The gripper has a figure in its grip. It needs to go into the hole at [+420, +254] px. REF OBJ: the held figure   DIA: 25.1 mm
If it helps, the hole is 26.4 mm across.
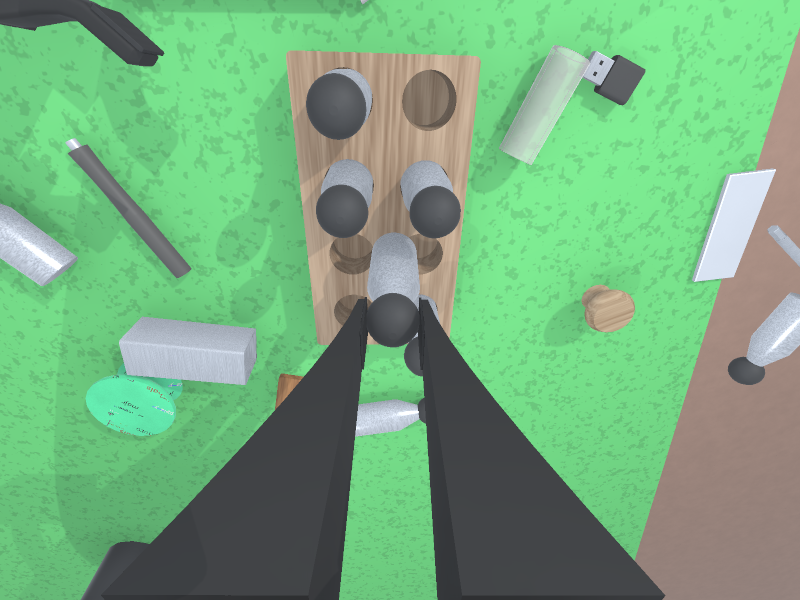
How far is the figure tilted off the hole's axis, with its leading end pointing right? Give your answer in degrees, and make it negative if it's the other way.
2.5
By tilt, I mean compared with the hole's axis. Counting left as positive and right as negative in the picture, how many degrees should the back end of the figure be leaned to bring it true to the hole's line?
-2.5°
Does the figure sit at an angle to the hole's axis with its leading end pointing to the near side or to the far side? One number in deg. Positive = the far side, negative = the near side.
0.5
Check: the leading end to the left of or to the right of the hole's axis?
Left
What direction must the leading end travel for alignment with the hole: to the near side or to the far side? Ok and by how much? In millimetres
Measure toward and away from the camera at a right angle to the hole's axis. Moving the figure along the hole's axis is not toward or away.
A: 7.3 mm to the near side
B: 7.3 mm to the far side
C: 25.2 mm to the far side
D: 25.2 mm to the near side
B
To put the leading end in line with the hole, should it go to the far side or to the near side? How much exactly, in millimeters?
7.3 mm to the far side
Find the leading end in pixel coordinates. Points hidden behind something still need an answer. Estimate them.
[394, 253]
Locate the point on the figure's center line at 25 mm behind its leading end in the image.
[393, 273]
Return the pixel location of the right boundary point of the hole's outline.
[442, 251]
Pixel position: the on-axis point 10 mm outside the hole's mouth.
[422, 262]
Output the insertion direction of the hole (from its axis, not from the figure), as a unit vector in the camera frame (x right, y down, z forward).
[-0.05, -0.52, 0.85]
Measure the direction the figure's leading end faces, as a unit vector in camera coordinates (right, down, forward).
[0.00, -0.52, 0.86]
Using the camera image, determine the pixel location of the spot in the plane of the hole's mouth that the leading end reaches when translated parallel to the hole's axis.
[393, 247]
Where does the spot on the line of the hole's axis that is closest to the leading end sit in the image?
[422, 260]
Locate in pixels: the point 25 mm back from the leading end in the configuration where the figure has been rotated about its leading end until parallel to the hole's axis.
[396, 273]
